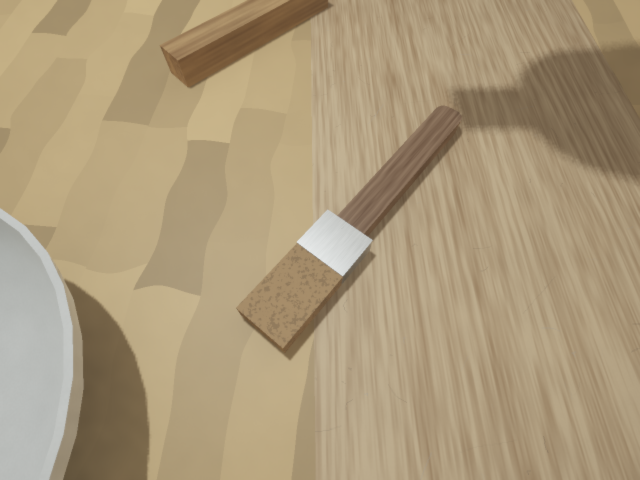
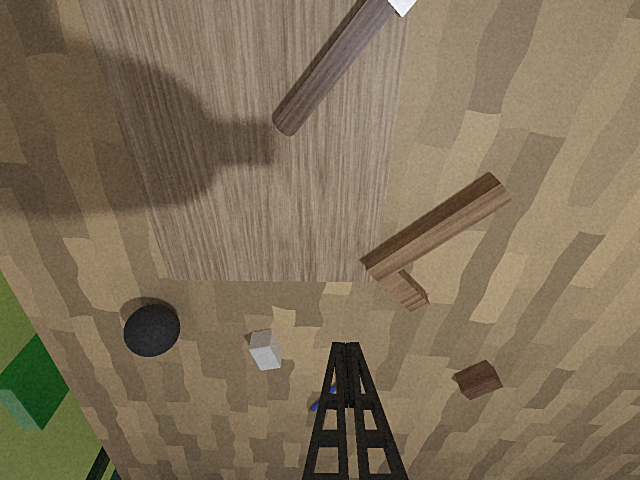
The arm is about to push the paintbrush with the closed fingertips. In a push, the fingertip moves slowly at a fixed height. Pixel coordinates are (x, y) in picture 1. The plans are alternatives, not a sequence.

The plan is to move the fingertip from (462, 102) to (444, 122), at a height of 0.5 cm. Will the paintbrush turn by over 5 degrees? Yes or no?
No

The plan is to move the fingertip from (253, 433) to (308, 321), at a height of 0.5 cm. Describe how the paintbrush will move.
It slides along with almost no turn.

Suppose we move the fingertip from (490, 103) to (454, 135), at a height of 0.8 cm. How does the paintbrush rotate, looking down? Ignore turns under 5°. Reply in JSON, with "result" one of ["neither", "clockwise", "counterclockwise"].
{"result": "neither"}

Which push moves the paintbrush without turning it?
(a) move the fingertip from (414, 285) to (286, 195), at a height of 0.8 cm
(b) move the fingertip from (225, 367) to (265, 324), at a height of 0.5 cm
(b)

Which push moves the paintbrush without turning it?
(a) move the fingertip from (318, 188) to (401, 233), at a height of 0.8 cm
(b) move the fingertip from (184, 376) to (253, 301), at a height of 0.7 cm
(b)
